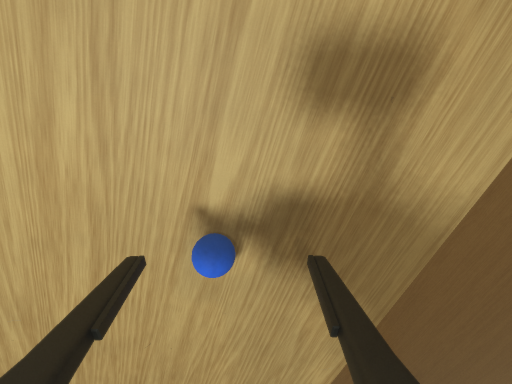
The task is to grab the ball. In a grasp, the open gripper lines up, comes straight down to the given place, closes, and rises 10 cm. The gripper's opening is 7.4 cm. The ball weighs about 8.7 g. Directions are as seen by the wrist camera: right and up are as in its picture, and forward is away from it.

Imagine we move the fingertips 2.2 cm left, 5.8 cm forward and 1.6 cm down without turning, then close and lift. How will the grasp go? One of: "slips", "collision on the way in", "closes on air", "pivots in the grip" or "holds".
holds
